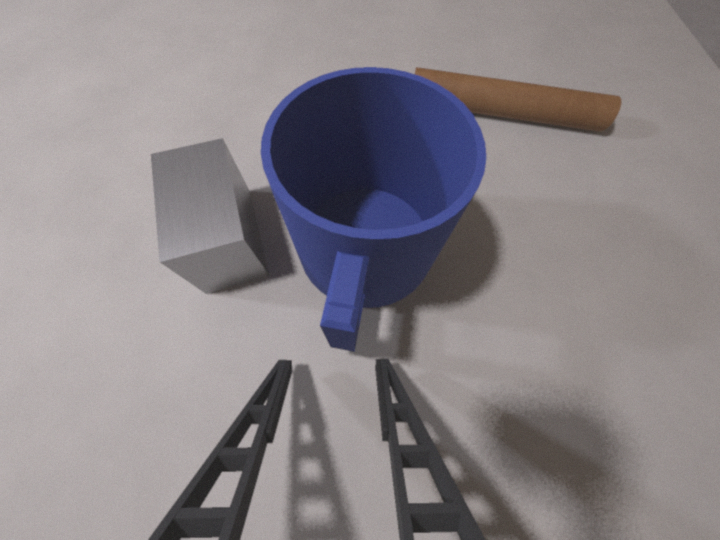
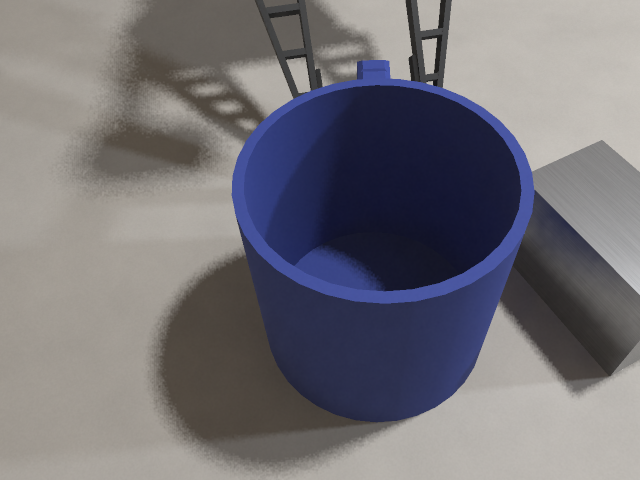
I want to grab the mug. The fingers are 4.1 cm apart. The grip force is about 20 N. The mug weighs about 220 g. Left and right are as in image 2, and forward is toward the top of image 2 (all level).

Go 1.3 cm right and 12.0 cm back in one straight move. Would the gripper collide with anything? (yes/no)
yes
